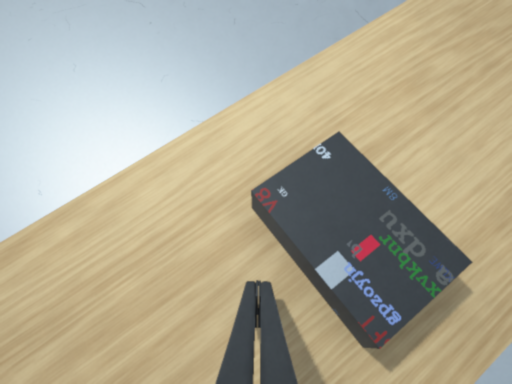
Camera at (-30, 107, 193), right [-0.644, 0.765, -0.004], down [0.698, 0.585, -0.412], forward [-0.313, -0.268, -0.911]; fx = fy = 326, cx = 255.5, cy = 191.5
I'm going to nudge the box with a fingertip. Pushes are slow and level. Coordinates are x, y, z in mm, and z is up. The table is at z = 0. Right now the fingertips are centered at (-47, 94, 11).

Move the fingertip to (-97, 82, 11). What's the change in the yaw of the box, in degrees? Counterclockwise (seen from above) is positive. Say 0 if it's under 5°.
-24

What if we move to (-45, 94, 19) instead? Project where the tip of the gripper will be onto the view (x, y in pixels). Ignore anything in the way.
(256, 296)

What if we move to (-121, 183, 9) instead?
(475, 296)

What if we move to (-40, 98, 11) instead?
(256, 311)
